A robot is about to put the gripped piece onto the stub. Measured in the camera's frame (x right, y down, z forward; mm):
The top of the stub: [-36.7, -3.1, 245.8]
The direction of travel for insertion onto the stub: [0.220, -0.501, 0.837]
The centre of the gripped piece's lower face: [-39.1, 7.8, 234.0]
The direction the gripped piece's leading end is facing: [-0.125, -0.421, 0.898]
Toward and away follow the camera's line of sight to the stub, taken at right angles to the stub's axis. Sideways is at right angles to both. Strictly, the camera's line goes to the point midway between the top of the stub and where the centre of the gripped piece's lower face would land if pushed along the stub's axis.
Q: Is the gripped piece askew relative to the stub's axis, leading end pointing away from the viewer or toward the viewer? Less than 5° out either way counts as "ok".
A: Away

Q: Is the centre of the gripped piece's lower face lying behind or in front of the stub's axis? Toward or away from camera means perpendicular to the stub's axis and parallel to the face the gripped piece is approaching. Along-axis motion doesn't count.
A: Behind

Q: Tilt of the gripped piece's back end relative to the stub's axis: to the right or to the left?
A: Right

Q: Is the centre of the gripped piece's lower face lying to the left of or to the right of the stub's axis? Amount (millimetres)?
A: Right, 2.7 mm
